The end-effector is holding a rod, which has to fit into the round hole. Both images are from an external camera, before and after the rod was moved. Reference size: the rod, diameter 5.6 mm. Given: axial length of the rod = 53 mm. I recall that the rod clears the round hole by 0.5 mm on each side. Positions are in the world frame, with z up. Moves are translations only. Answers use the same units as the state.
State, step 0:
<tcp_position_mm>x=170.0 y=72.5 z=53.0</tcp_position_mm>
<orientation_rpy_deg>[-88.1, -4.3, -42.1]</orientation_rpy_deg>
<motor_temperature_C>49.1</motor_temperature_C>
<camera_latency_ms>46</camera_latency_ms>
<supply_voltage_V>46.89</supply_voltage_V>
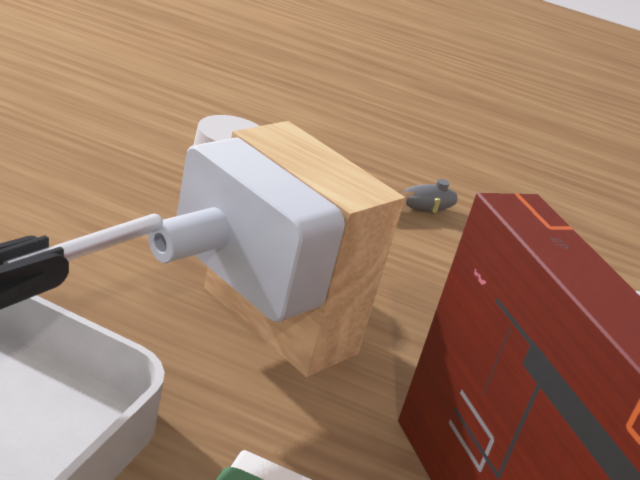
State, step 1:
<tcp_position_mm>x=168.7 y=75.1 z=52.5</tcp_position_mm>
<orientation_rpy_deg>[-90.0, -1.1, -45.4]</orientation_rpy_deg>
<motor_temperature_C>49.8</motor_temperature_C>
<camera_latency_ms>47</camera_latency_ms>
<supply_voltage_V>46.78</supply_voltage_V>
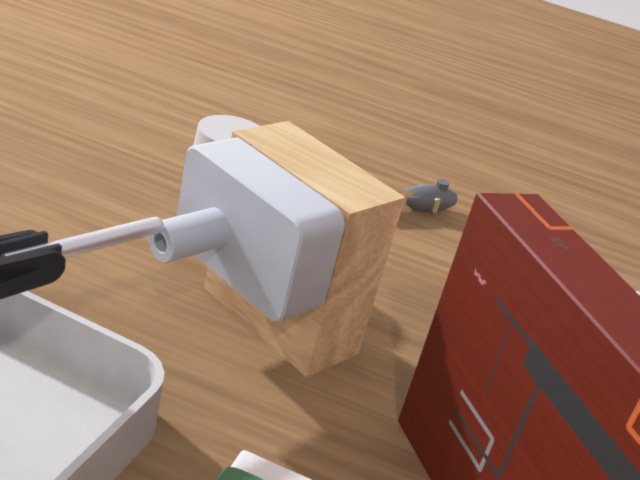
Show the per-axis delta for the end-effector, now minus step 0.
x=-1.3 y=2.6 z=-0.5
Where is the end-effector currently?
x=168.7 y=75.1 z=52.5
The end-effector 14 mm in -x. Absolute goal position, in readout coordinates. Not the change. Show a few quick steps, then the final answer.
Now at x=168.7 y=75.1 z=52.5
Move by x=-14.0 y=0.0 z=0.0
x: 168.7 - 14.0 = 154.7
y: 75.1 + 0.0 = 75.1
z: 52.5 + 0.0 = 52.5
Answer: x=154.7 y=75.1 z=52.5
